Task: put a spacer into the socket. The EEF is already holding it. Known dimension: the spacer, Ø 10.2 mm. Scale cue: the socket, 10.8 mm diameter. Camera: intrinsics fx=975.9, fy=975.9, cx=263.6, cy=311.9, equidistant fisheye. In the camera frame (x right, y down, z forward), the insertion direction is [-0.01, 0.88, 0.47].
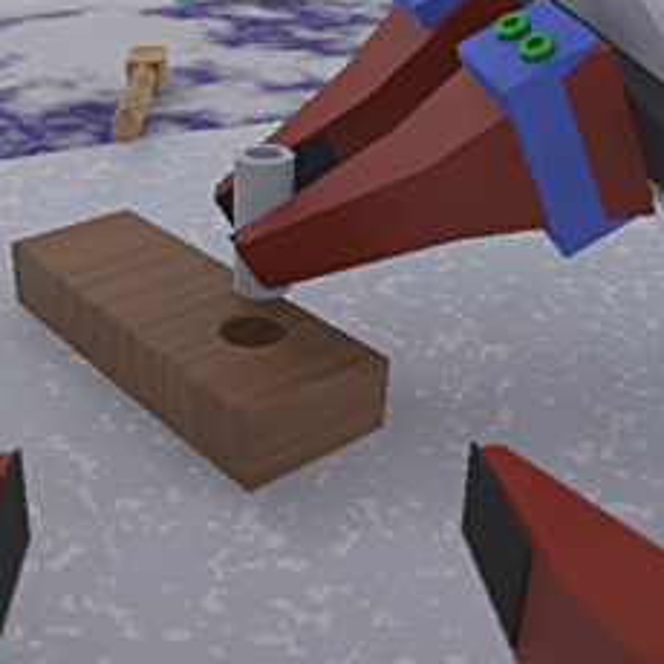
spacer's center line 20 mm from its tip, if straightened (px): [263, 179]
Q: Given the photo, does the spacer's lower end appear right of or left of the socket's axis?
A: right
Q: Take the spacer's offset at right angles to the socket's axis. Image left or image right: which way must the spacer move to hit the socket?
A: Image left
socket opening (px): [252, 329]
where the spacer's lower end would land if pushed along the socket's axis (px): [262, 290]
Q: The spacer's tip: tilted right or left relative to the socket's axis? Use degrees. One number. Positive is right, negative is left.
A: 0
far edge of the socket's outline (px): [252, 313]
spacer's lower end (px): [262, 285]
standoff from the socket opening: 0.9 mm
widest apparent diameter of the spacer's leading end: 57 px
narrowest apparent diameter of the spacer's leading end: 26 px
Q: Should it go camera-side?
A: Yes.
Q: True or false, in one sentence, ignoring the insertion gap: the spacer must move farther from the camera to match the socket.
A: False, it must not move farther from the camera.
